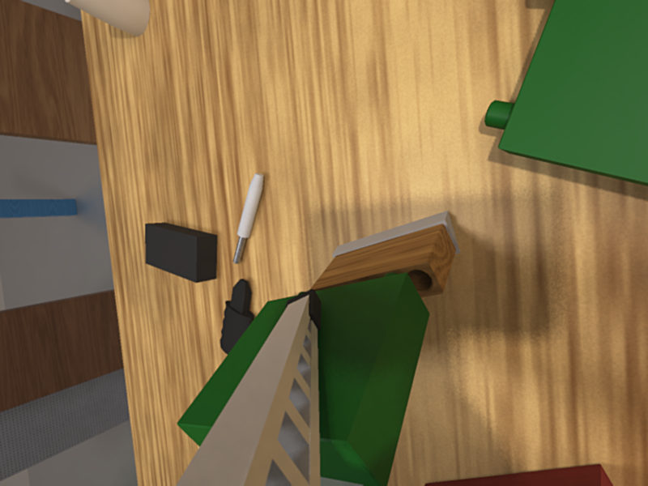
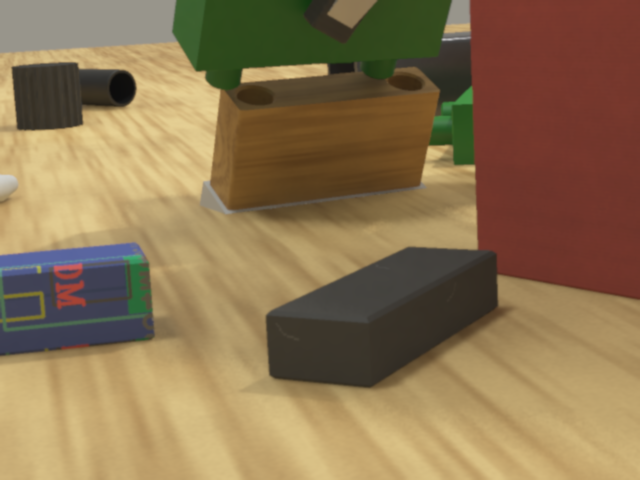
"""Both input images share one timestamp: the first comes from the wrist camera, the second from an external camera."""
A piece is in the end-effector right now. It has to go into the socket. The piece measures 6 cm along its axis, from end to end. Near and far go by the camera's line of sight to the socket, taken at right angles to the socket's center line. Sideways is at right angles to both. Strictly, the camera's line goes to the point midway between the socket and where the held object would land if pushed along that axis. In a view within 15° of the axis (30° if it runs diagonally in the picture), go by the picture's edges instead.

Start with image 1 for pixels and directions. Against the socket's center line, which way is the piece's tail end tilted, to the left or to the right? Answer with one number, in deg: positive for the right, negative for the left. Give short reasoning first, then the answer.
Leading end at (347, 290)
20 mm back along its center line: (326, 330)
If it were straight, that would be at (324, 327)
The difference has a component of 4.0 px to the right
At about 3.11 px/mm, that's 4.0 / 3.11 = 1.3 mm
Its tail end leans asin(1.3 / 20) = 4° that way, so its leading end points to the left
Answer: +4
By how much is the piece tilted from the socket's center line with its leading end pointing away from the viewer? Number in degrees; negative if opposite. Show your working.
Leading end at (347, 290)
20 mm back along its center line: (326, 330)
If it were straight, that would be at (324, 327)
The difference has a component of 1.6 px away from the viewer
At about 1.95 px/mm, that's 1.6 / 1.95 = 0.8 mm
Its tail end leans asin(0.8 / 20) = 2° that way, so its leading end points toward the viewer
Answer: -2
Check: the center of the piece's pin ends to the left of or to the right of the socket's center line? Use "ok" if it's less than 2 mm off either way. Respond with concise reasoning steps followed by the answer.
Leading end at (347, 290), socket at (368, 292)
Gap along the axis ≈ 1.8 mm
Pushed straight in, it lands at (349, 287)
Its miss has a component of 18.8 px to the left
Scale that way ≈ 2.77 px/mm
Offset = 18.8 / 2.77 = 6.8 mm
Answer: Left
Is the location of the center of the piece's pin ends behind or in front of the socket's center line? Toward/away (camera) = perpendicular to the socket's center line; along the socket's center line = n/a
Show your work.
Image 1: leading end at (347, 290), socket at (368, 292)
Image 2: leading end at (301, 76), socket at (332, 88)
Let g be the gap along the axis, d the offset away from image 1's camera, and s the offset to the right in image 1
s ≈ -6.8 mm
In image 1 it looks 3.4 mm out along the axis: 0.69 g + 0.73 d + 0.03 s = 3.4
In image 2 it looks 1.5 mm out along the axis: 0.89 g - 0.42 d - 0.18 s = 1.5
Solving: g = 1.8 mm, d = 3.2 mm
Answer: Behind
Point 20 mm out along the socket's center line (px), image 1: (347, 329)
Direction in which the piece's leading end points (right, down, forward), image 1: [0.39, -0.56, 0.73]
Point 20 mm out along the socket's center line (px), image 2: (344, 9)
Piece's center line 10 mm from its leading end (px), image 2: (308, 39)
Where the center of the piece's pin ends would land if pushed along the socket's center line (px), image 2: (300, 83)
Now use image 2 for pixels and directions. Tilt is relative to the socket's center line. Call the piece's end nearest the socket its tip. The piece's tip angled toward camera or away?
away
